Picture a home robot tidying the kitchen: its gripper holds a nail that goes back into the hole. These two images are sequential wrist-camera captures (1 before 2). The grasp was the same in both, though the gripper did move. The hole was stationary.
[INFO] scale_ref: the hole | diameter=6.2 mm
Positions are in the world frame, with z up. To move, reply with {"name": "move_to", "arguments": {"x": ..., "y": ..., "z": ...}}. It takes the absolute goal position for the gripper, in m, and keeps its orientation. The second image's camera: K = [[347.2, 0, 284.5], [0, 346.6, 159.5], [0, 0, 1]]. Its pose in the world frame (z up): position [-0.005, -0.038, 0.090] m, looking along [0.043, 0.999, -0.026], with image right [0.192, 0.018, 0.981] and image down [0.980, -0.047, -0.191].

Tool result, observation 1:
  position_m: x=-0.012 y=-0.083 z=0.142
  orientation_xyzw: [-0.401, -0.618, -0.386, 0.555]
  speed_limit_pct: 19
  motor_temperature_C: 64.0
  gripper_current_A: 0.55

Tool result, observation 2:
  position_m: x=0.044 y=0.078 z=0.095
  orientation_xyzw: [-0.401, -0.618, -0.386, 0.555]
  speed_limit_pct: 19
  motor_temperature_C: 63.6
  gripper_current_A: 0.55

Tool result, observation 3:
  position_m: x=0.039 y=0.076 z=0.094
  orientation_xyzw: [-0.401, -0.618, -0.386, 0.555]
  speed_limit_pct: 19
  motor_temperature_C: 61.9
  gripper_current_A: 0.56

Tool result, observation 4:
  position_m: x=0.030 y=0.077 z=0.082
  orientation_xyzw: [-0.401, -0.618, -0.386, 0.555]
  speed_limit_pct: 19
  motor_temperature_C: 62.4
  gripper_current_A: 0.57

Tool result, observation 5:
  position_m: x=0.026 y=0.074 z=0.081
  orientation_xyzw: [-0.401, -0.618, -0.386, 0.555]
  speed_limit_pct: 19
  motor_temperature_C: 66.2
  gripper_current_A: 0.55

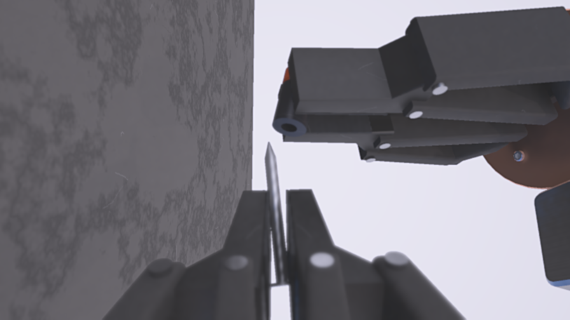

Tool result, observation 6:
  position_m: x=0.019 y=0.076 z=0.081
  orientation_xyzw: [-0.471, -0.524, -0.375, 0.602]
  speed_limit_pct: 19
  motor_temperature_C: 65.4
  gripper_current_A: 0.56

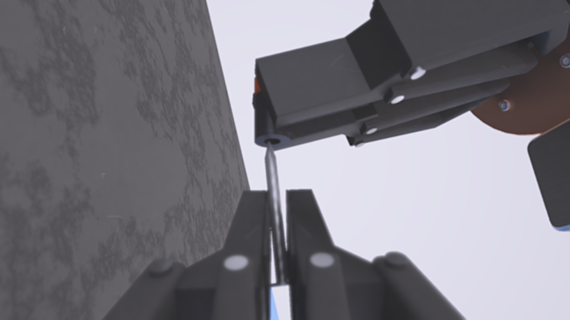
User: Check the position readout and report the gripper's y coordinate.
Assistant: 0.076 m
